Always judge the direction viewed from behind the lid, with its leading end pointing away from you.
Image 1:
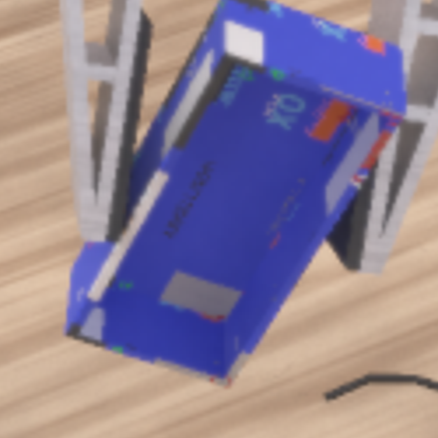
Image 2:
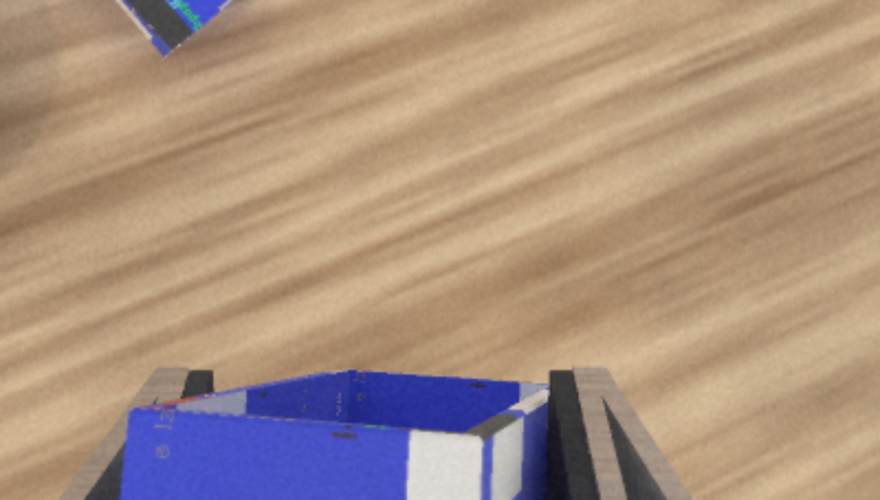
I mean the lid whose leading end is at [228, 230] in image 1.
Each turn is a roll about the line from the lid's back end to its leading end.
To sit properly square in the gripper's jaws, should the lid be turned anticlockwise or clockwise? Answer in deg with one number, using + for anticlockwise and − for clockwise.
-12
